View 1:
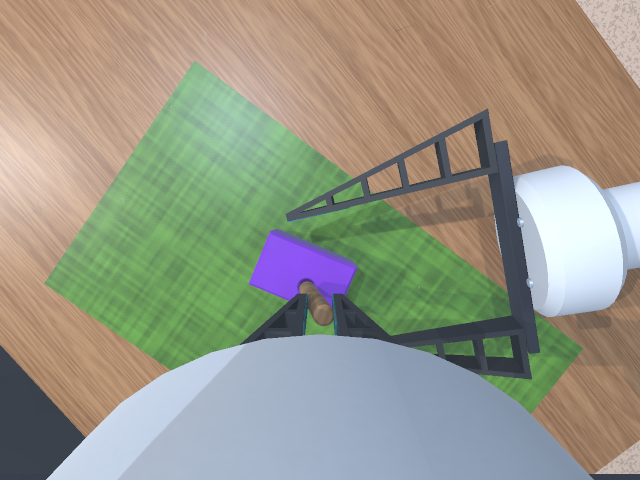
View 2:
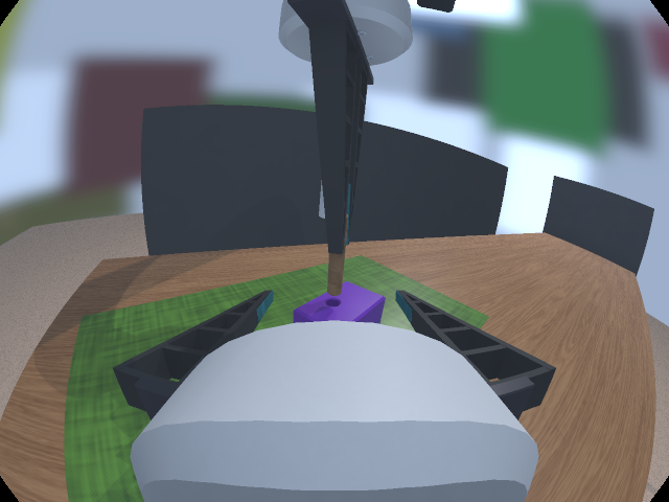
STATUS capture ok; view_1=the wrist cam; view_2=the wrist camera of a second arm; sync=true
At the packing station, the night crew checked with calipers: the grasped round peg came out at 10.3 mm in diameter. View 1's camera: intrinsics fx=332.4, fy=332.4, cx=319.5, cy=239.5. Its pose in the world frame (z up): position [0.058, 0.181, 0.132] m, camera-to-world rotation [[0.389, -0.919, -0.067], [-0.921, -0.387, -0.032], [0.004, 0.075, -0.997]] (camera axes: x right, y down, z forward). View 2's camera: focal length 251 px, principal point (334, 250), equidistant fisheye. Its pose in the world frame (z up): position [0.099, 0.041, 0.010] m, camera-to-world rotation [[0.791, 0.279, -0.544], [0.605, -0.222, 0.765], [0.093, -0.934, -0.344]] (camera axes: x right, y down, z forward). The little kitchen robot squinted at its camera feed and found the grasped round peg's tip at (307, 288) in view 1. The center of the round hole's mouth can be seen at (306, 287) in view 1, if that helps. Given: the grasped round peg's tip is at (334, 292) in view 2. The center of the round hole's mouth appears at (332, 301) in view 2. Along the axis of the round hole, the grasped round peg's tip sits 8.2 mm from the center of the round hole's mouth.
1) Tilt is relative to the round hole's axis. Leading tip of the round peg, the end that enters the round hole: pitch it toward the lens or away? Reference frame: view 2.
Toward the lens
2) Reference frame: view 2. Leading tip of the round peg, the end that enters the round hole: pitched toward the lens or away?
Away
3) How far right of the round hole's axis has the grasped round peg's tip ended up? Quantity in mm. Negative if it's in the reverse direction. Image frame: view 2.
0.5
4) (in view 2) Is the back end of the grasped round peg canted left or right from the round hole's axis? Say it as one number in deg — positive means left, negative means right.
1.7
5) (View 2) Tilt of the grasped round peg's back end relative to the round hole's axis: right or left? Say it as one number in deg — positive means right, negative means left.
-1.7
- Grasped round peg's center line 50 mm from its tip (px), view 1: (320, 310)
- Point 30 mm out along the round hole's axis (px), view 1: (304, 298)
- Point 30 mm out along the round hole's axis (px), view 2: (336, 264)
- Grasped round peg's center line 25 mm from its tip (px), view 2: (336, 263)
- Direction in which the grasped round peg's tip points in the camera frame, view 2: [-0.05, 0.87, 0.50]
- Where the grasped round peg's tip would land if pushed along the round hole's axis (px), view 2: (333, 302)
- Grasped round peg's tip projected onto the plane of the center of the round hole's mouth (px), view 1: (307, 286)
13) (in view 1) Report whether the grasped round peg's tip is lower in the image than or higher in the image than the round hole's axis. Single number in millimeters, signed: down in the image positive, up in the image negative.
-0.6
